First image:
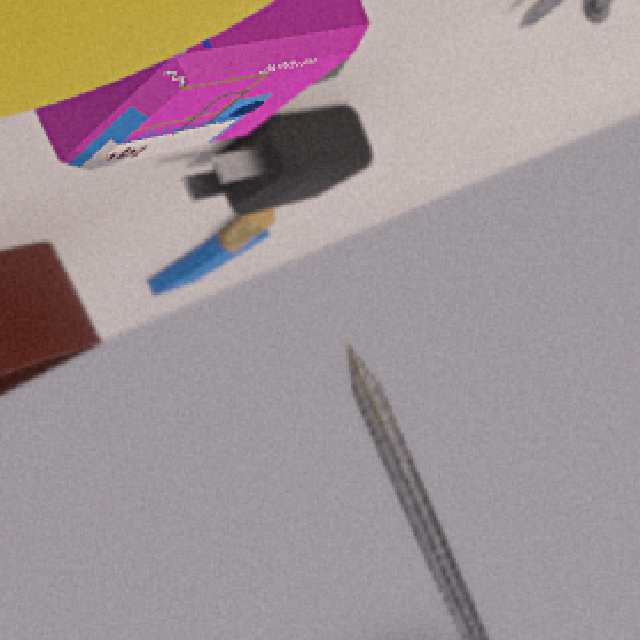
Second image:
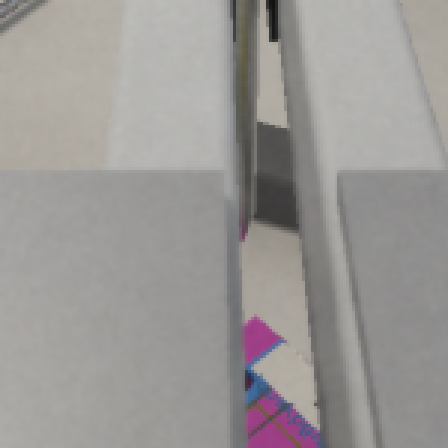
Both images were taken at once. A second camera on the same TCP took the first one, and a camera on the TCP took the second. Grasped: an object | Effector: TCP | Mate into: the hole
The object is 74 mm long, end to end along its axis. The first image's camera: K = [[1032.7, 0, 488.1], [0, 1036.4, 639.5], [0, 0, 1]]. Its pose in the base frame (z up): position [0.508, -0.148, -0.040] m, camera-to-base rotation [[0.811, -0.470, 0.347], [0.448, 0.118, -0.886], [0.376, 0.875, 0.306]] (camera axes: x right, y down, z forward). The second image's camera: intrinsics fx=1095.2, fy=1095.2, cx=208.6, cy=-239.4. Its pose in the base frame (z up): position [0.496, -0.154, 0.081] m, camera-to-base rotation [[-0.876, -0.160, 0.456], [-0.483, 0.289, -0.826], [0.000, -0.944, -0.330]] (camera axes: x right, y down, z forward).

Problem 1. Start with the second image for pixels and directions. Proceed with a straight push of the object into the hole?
Yes. It's lined up and straight, so guide it straight in.
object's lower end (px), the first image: [347, 343]
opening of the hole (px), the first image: [246, 109]
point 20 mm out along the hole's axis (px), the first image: [321, 283]
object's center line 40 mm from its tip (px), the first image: [472, 634]
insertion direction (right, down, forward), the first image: [-0.38, -0.87, -0.31]
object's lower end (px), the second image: [241, 241]
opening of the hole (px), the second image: [239, 380]
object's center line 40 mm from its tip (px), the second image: [245, 7]
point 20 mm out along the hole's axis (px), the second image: [240, 280]
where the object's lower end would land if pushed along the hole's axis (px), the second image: [240, 380]
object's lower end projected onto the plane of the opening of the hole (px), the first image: [245, 109]
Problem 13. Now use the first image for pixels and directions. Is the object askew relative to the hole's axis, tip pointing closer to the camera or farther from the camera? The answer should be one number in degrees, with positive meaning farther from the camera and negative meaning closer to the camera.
0
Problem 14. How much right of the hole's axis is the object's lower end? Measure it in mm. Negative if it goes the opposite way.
0.0
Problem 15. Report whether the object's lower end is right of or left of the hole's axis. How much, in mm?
0.0 mm
